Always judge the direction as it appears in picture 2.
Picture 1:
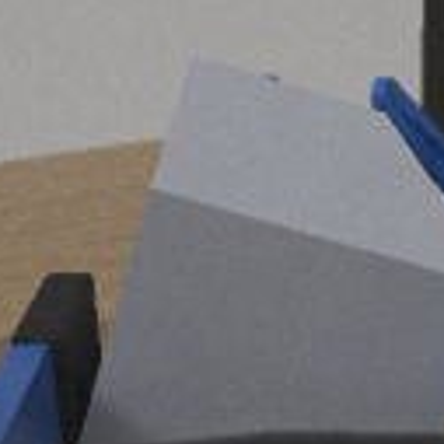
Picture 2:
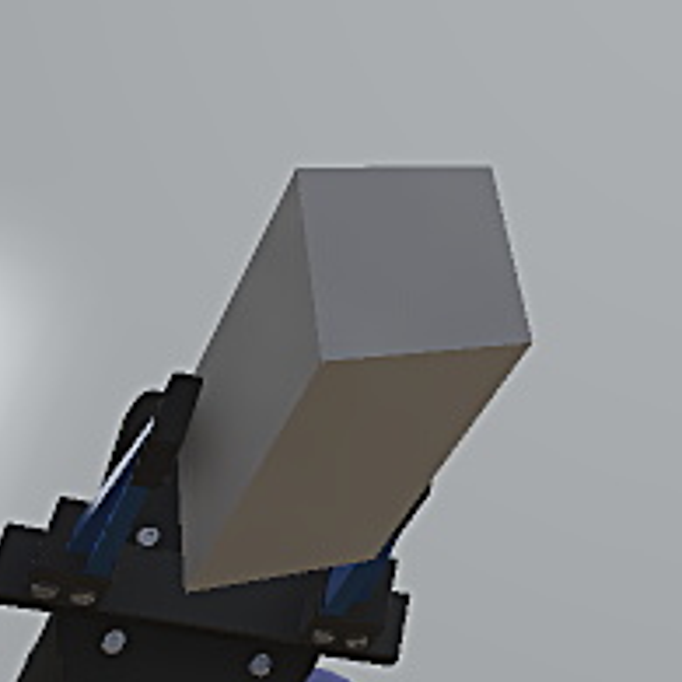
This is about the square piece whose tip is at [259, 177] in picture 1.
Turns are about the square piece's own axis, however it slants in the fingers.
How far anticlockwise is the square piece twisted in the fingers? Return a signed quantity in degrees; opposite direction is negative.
20
